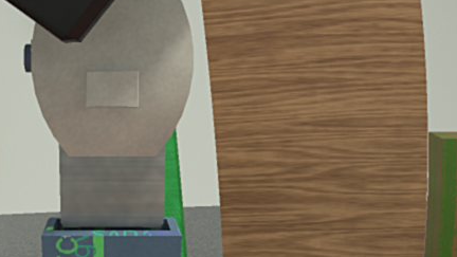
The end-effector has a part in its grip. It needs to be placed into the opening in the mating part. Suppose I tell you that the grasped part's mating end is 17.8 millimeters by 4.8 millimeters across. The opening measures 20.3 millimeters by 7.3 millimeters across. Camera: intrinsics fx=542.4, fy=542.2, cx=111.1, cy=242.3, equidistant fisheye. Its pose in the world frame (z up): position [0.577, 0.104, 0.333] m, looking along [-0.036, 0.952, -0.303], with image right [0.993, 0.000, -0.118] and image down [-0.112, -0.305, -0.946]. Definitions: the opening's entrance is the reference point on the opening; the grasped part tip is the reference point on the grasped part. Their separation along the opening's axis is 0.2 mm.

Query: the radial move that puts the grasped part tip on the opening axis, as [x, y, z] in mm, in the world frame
[-0.1, -0.2, 0.0]

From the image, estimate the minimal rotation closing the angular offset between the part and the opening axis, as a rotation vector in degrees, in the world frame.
[0, 0, 0]
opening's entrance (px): (111, 224)
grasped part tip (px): (112, 223)
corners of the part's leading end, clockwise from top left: (65, 219), (158, 219), (160, 227), (63, 227)
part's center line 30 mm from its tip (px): (112, 51)
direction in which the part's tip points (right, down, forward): [0.00, 0.95, 0.32]
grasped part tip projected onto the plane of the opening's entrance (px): (112, 224)
